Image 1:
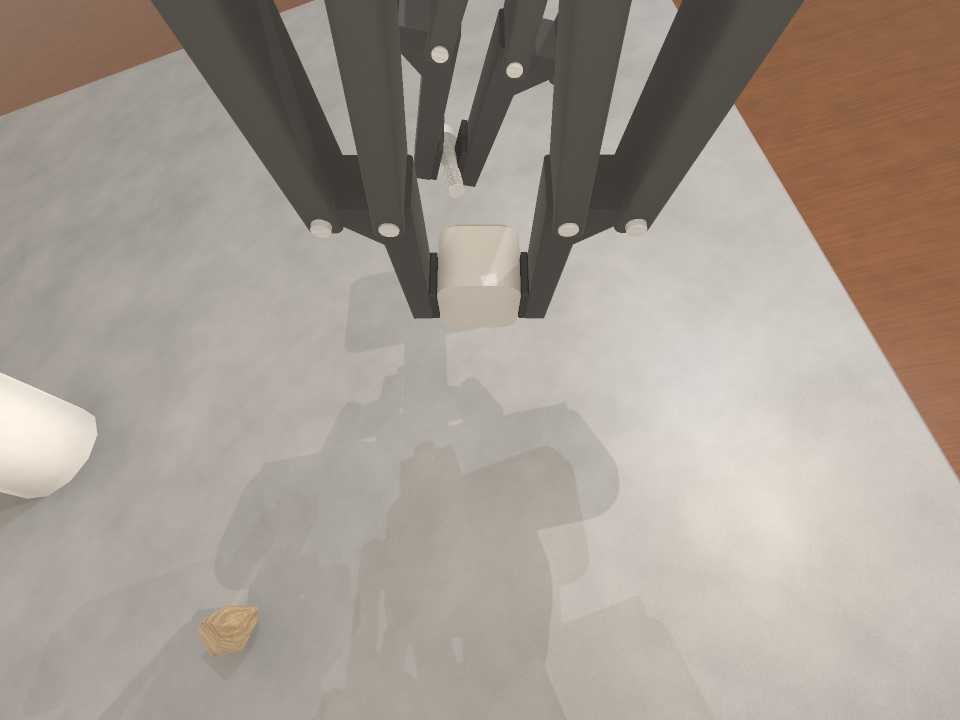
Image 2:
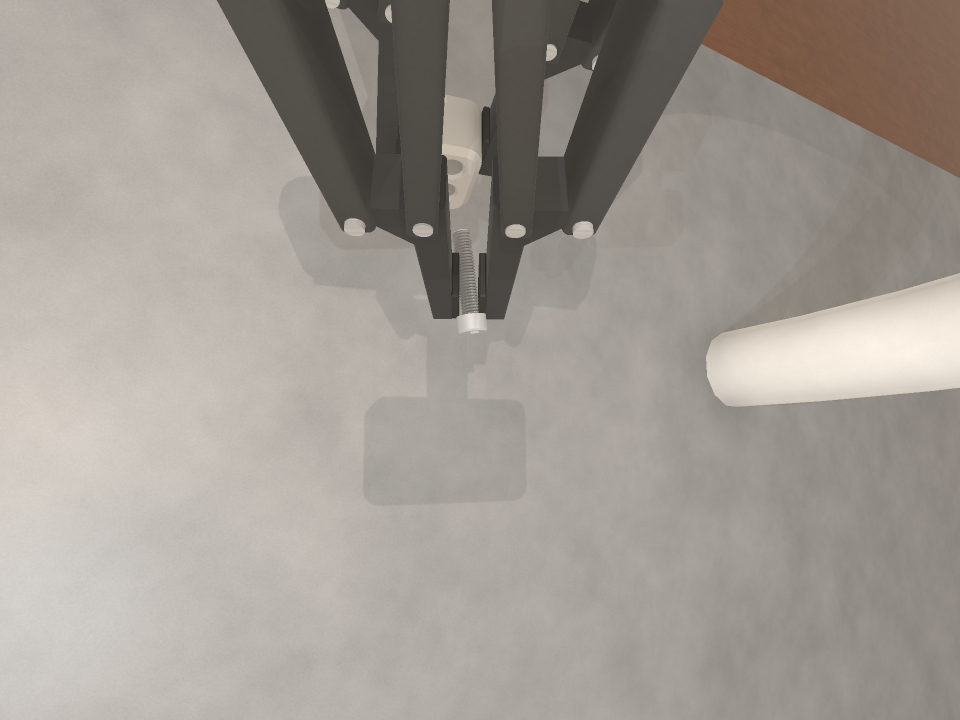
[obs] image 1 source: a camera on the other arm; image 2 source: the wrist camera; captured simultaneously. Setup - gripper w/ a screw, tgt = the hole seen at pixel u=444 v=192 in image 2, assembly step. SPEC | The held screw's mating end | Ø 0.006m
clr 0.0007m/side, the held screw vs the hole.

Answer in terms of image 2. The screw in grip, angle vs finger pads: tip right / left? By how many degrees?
left, 7 degrees
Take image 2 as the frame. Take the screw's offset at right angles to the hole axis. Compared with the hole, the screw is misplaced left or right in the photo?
Right
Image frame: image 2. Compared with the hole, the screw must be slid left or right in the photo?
Left
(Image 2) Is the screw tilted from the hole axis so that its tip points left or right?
left
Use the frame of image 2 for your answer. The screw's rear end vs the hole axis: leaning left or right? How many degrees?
right, 8 degrees
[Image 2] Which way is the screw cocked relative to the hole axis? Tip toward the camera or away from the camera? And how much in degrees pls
toward, 15 degrees
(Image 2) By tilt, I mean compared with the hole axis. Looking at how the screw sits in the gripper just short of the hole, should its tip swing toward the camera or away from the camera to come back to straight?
Its tip should swing 15° away from the camera.
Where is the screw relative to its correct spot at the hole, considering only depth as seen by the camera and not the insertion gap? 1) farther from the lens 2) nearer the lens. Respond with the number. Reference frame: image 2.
2
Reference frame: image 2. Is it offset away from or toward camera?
Toward
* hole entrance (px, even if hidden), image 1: [469, 255]
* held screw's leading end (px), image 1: [456, 191]
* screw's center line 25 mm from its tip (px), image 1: [445, 147]
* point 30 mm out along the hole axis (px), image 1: [470, 182]
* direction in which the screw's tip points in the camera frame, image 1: [0.18, 0.83, -0.53]
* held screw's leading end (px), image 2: [461, 232]
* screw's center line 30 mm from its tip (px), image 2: [472, 323]
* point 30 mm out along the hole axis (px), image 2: [442, 267]
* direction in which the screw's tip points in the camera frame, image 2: [-0.12, -0.99, 0.08]
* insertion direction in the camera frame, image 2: [0.00, -0.94, 0.35]
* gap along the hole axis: 20.3 mm
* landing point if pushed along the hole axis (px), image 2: [461, 180]
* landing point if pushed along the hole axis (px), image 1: [455, 243]
